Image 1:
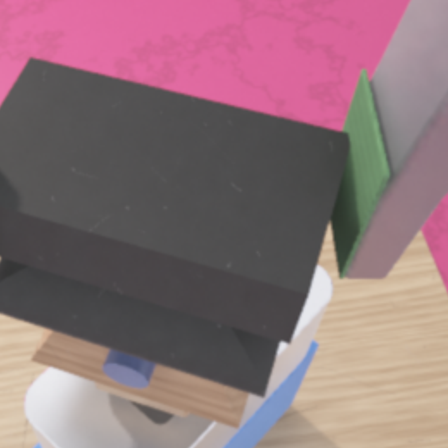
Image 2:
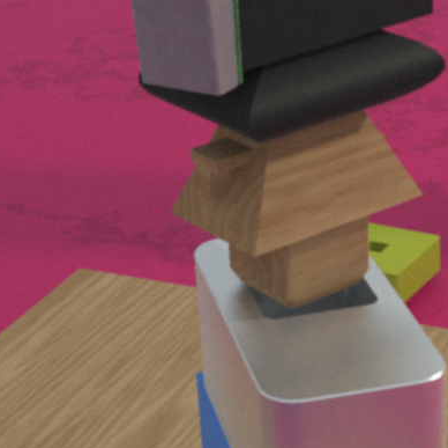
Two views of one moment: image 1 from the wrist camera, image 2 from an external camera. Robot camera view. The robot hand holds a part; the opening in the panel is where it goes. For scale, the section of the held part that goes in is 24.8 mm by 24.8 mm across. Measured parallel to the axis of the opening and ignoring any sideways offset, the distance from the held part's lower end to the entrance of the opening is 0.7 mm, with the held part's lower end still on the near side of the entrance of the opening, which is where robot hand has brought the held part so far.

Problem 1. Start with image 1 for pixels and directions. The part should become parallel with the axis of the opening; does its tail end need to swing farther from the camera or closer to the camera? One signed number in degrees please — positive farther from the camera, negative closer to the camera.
0
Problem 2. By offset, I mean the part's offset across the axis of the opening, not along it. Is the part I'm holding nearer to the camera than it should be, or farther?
It's nearer than it should be.
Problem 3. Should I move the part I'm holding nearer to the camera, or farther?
I should move it farther.
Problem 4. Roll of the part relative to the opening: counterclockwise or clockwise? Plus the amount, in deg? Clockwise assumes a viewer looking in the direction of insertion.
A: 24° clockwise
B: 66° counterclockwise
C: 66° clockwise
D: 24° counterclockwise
D
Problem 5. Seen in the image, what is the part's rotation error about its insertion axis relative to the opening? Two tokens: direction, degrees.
anticlockwise 24
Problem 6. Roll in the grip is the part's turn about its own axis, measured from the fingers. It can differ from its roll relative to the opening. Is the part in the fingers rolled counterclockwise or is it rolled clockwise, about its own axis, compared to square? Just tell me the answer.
Clockwise
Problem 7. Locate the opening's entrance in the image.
[157, 357]
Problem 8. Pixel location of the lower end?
[156, 365]
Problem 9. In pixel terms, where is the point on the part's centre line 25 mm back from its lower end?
[155, 321]
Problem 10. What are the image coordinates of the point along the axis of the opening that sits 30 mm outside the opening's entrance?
[157, 301]
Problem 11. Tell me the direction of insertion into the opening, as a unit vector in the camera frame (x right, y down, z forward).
[0.02, 0.48, 0.87]
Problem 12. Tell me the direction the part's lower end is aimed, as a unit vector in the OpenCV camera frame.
[0.02, 0.48, 0.87]
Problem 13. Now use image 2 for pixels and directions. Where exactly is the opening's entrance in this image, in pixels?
[308, 286]
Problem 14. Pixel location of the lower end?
[299, 281]
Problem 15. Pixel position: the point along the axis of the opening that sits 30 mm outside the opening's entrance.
[303, 171]
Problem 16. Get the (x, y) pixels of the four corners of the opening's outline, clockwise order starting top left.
[239, 270], [348, 254], [381, 302], [265, 320]
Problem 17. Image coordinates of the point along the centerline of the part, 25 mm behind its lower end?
[295, 186]
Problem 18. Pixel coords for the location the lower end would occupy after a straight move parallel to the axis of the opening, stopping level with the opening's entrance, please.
[299, 283]
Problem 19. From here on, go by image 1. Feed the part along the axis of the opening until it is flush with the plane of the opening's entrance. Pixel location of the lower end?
[156, 367]
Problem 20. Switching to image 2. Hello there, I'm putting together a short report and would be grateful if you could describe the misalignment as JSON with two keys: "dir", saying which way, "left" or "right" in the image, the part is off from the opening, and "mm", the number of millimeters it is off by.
{"dir": "left", "mm": 2.1}
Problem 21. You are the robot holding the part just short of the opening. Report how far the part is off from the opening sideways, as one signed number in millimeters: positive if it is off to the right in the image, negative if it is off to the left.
-2.1 mm
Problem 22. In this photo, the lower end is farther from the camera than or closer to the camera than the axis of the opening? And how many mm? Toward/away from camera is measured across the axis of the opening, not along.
1.9 mm farther
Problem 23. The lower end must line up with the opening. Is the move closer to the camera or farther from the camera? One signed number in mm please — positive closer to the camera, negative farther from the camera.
1.9
